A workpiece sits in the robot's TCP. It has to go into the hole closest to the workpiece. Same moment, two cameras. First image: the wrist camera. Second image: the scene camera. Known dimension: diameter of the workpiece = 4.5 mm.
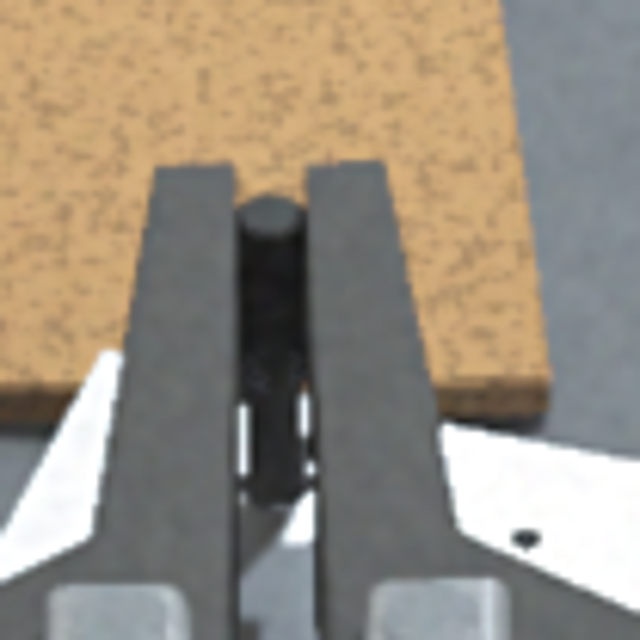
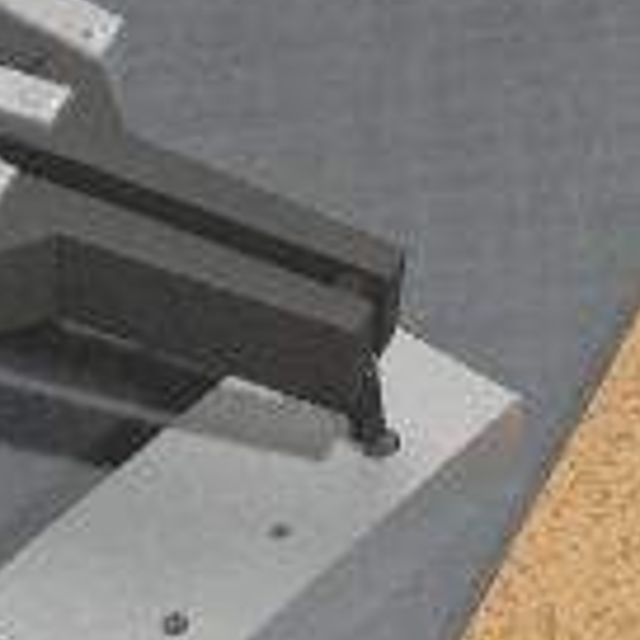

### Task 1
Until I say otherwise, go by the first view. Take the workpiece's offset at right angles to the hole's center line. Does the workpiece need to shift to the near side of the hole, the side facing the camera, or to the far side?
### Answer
far
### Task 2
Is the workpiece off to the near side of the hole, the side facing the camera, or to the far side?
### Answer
near
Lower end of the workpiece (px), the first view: x=275, y=485
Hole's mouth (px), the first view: x=274, y=483
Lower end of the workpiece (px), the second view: x=368, y=433
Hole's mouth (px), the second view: x=380, y=443
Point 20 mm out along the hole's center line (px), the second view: x=364, y=332
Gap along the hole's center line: 1 mm
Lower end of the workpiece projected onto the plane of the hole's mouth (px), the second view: x=369, y=441
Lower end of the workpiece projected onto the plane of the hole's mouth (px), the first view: x=275, y=498
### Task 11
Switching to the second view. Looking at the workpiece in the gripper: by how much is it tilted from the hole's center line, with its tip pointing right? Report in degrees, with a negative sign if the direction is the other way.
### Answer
-1
